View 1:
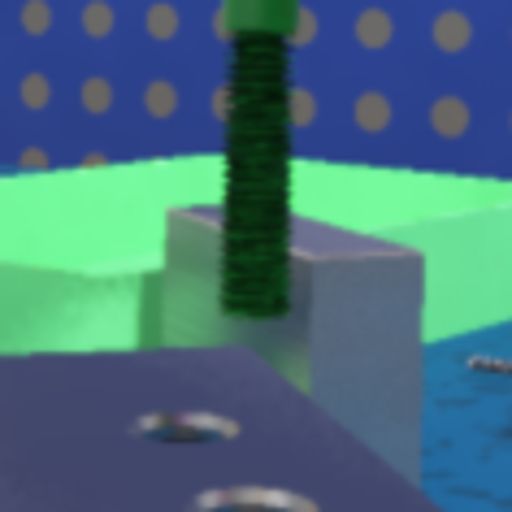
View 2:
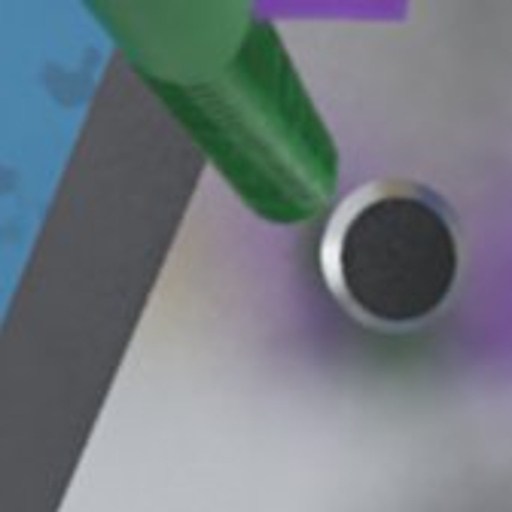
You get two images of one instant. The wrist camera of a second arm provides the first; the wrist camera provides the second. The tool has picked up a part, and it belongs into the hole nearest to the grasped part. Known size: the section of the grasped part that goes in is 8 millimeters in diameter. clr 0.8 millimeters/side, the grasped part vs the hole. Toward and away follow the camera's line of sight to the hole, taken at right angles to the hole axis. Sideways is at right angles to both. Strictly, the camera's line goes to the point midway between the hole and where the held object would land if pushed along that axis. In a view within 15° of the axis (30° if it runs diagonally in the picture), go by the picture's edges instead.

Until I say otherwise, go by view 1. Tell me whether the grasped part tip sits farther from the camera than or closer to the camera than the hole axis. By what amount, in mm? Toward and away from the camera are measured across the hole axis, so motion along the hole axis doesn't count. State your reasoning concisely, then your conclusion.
View 1: leading end at (254, 313), hole at (183, 427)
View 2: leading end at (286, 169), hole at (396, 256)
Let g be the gap along the axis, d the offset away from view 1's camera, and s the offset to the right in view 1
s ≈ 7.1 mm
In view 1 it looks 11.6 mm out along the axis: 0.97 g + 0.25 d - 0.01 s = 11.6
In view 2 it looks -4.4 mm across the axis (right is positive): -0.92 d - 0.4 s = -4.4
Solving: g = 11.6 mm, d = 1.7 mm
Answer: 1.7 mm farther
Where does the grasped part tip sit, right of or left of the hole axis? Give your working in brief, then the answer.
Leading end at (254, 313), hole at (183, 427)
Gap along the axis ≈ 11.6 mm
Pushed straight in, it lands at (252, 424)
Its miss has a component of 68.7 px right
Scale that way ≈ 9.69 px/mm
Offset = 68.7 / 9.69 = 7.1 mm
Answer: Right
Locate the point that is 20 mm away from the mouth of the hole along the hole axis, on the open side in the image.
(186, 233)
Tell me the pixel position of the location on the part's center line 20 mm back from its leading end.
(258, 120)
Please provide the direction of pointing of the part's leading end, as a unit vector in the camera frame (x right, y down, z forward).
[-0.02, 1.00, 0.02]
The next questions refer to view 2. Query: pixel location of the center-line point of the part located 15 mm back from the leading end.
(239, 97)
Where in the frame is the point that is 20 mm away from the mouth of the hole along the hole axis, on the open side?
(362, 184)
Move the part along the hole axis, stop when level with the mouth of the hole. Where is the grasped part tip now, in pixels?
(313, 212)
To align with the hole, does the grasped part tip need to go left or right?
Right
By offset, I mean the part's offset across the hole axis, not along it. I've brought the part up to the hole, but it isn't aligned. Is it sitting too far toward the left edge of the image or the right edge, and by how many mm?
The left edge, 4.0 mm
